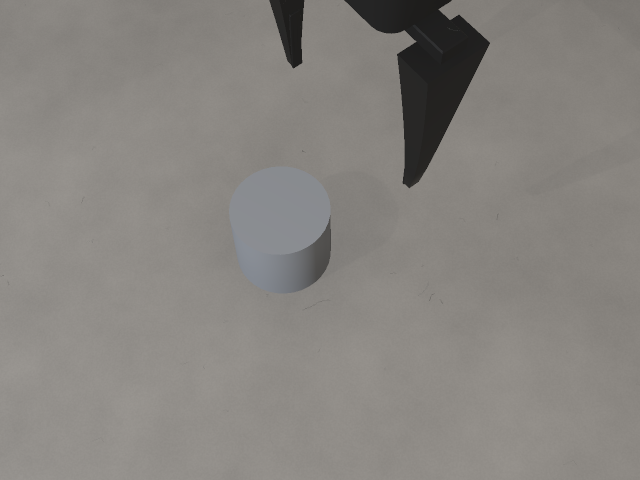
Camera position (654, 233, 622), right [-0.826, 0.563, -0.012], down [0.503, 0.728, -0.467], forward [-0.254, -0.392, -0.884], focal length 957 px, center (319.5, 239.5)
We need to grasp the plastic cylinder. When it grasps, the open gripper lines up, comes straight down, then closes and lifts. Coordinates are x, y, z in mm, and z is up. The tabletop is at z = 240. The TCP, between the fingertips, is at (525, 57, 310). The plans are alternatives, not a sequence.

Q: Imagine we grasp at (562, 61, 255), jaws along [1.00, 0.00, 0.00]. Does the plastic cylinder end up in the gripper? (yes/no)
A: yes

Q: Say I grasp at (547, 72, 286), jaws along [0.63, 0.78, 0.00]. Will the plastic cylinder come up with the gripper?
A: No

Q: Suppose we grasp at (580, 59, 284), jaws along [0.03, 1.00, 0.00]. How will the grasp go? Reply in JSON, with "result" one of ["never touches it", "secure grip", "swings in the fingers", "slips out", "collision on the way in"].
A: {"result": "never touches it"}

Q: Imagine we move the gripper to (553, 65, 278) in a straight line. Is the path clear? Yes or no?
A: Yes

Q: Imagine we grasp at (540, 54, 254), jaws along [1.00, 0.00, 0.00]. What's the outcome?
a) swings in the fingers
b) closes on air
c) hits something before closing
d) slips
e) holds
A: c

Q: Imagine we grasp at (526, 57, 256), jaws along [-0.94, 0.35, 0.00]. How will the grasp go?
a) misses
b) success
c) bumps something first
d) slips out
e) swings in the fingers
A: c

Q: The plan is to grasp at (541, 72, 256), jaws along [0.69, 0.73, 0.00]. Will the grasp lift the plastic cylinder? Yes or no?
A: No

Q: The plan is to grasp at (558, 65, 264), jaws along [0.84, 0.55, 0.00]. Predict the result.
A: It's held firmly, and lifts cleanly.

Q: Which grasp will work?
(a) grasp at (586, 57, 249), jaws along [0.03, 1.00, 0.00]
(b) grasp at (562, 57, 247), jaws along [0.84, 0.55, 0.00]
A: (b)

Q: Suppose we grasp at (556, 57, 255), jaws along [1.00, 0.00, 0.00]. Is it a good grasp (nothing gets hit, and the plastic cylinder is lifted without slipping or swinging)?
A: Yes.

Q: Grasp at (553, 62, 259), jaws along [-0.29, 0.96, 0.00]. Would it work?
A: Yes

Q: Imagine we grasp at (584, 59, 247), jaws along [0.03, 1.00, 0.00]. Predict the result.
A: A finger catches its edge, and pushes it aside.
